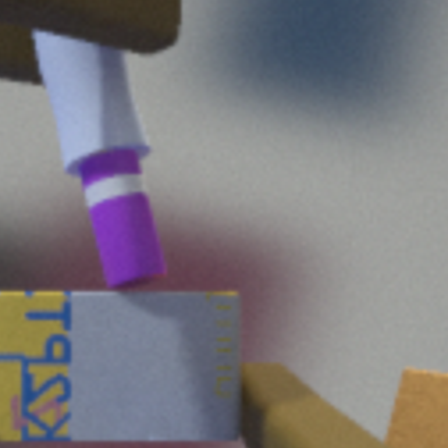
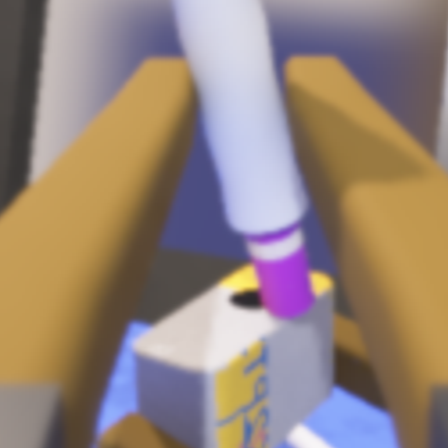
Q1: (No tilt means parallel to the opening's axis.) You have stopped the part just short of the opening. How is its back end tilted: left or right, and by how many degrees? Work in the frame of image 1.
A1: Left, 14°
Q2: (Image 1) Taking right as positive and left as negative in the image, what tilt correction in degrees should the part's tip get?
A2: -14°
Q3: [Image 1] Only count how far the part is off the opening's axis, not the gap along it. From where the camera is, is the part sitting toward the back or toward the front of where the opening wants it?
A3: front
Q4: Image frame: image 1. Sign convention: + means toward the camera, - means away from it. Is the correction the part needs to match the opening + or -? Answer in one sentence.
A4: The correction is -.
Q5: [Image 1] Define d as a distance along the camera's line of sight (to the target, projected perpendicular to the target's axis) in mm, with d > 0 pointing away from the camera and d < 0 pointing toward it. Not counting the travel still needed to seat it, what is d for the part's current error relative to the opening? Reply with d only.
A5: -7.2
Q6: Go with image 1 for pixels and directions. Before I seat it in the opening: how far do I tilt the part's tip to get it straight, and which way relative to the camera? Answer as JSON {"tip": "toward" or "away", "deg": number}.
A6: {"tip": "away", "deg": 3}
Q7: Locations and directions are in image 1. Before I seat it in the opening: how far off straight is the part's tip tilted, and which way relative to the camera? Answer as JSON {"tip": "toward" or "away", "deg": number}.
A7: {"tip": "toward", "deg": 3}
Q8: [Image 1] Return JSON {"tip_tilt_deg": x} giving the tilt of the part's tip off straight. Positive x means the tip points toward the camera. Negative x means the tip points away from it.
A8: {"tip_tilt_deg": 3}
